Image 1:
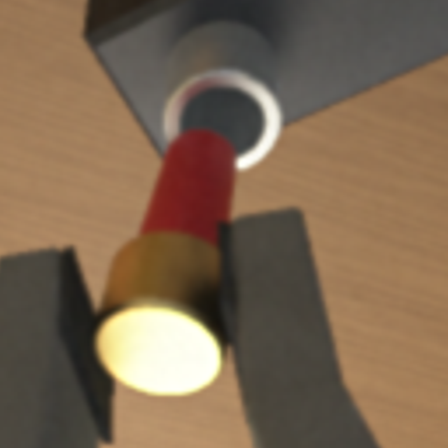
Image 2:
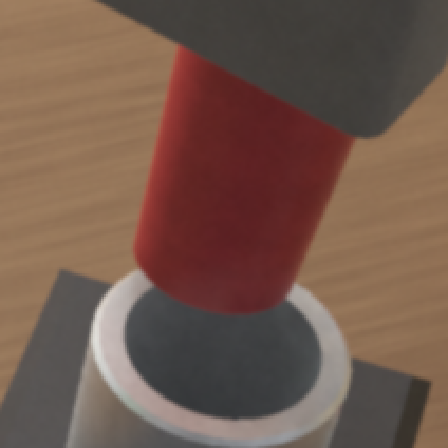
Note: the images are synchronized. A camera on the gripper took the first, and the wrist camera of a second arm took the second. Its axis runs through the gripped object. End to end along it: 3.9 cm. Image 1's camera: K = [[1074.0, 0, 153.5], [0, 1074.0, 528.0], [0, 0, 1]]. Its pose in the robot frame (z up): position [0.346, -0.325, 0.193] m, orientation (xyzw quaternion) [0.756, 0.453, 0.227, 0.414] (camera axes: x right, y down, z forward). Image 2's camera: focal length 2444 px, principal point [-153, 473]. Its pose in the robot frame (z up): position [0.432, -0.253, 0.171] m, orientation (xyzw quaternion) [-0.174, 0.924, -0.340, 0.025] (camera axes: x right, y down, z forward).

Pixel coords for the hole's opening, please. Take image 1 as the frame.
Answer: [222, 125]

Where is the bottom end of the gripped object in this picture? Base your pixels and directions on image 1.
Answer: [201, 159]

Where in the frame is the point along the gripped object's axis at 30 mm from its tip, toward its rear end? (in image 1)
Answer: [168, 303]

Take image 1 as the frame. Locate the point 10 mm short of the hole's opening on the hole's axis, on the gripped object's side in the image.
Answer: [222, 167]

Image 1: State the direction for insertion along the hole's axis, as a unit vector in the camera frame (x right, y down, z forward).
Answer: [0.03, -0.83, 0.55]

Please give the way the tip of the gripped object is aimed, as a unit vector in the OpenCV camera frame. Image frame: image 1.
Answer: [0.17, -0.84, 0.51]

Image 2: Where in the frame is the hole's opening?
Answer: [222, 344]

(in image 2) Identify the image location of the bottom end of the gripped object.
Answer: [213, 262]

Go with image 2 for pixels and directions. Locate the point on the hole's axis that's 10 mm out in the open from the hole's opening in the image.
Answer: [252, 240]

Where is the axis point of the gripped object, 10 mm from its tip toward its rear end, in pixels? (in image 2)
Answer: [251, 143]

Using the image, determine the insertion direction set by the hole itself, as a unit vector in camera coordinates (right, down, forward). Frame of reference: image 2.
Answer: [-0.07, 0.64, 0.77]

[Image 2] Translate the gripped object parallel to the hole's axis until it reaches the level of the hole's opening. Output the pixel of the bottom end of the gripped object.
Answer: [206, 288]

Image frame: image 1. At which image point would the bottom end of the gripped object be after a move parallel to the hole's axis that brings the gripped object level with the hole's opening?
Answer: [201, 149]

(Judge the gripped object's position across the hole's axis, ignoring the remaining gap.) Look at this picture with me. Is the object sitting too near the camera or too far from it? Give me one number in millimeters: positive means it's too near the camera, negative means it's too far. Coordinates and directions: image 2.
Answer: -4.9 mm

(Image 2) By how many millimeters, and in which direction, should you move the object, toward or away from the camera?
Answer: 4.9 mm toward the camera

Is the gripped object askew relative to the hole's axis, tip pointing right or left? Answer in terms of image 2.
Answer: left

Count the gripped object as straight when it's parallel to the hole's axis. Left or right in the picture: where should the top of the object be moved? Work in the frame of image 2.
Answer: Left

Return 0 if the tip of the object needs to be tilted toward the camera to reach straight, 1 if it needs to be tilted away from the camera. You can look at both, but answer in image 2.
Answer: 1

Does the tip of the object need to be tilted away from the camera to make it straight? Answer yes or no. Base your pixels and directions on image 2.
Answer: yes
